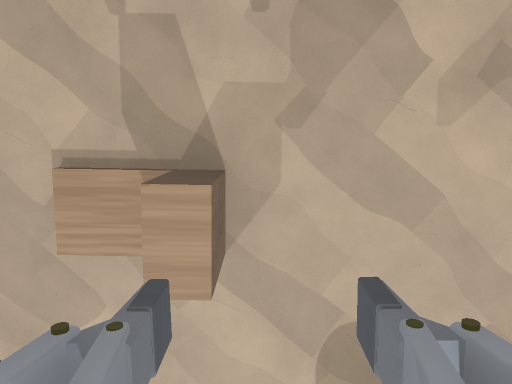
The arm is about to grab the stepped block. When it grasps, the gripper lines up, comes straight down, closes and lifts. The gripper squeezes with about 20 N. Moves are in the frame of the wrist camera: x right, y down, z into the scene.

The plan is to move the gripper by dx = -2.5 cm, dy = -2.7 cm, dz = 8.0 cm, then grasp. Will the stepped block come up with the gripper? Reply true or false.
true
